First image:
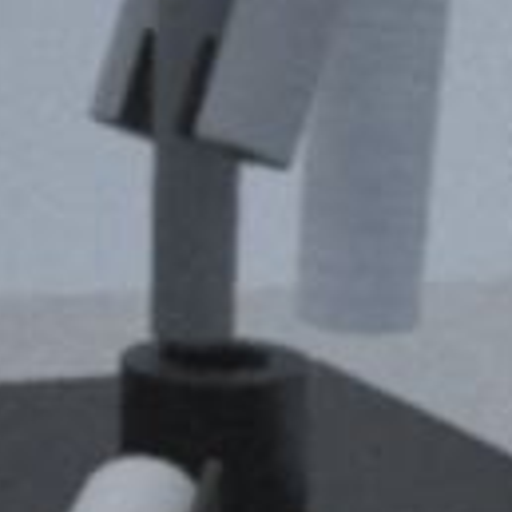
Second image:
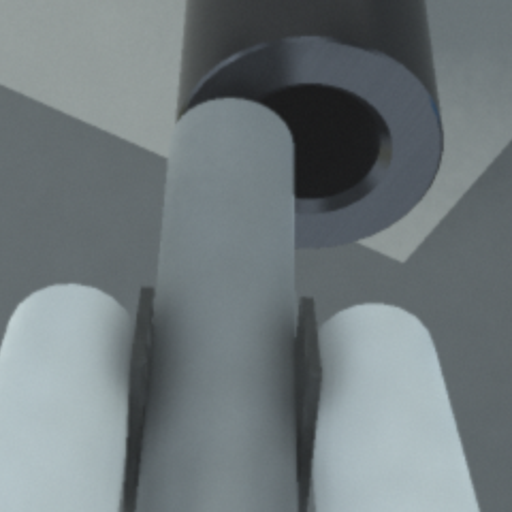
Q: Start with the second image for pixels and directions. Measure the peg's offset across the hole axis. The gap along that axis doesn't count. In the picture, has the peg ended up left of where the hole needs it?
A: Yes

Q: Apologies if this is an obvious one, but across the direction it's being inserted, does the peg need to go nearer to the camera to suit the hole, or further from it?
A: further

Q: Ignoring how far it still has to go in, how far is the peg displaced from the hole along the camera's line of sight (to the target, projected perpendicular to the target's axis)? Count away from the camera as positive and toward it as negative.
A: -2.1 mm

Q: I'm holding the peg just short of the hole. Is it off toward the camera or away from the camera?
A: It's off toward the camera.
